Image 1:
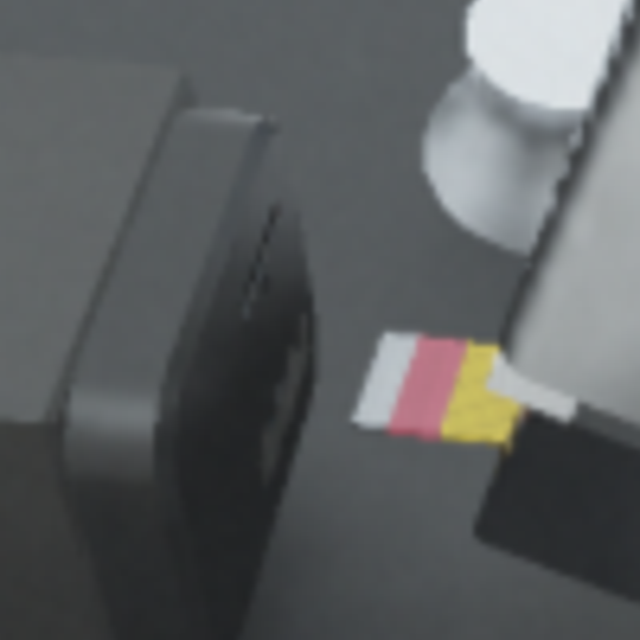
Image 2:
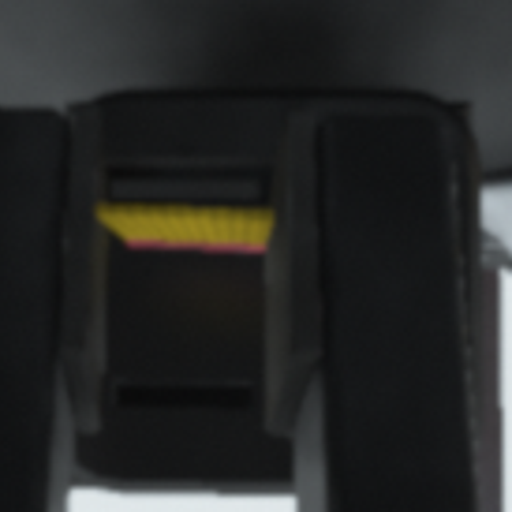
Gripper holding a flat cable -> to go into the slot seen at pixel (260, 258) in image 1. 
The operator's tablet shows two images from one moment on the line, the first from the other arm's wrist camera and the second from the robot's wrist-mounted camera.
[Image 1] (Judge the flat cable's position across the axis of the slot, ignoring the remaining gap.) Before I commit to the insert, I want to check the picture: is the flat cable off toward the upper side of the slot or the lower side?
It's off toward the lower side in the picture.
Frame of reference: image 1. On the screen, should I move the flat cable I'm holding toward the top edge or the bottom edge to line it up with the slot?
top
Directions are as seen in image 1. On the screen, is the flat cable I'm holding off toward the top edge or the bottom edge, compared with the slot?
bottom
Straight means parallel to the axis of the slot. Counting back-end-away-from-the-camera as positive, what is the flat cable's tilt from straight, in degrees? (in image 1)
-3 degrees
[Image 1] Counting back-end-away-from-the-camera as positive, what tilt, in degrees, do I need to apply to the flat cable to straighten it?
3 degrees
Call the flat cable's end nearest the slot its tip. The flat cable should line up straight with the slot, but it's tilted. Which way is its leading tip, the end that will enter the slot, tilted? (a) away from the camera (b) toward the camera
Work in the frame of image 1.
a
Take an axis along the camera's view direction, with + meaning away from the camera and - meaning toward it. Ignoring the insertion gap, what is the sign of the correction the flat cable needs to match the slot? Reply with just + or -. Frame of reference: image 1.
-
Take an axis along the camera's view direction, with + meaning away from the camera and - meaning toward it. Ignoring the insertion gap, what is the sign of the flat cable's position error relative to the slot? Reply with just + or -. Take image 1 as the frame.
+
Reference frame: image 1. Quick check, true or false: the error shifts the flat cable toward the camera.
False
